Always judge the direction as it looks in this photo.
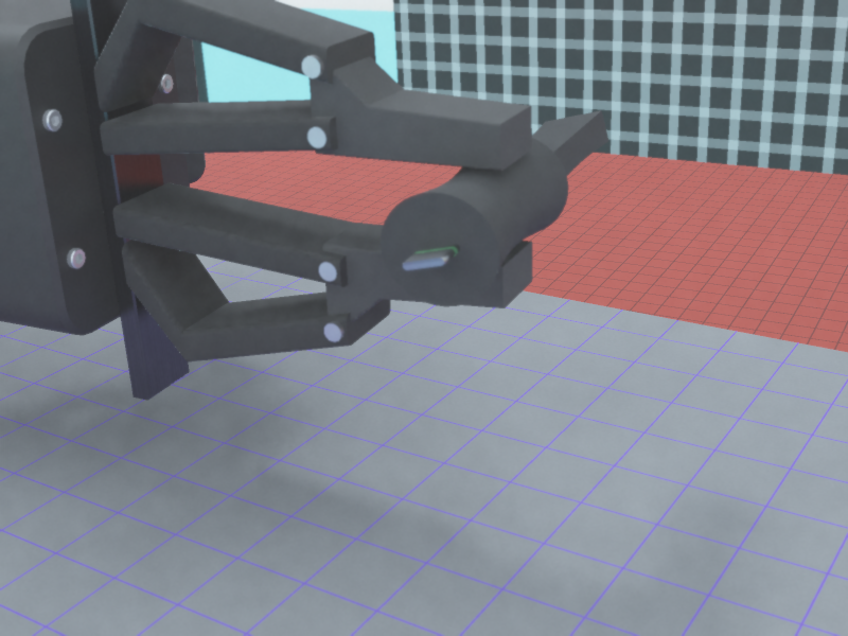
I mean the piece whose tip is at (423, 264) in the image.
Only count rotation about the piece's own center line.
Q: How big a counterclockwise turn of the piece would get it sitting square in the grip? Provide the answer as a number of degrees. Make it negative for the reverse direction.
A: -14
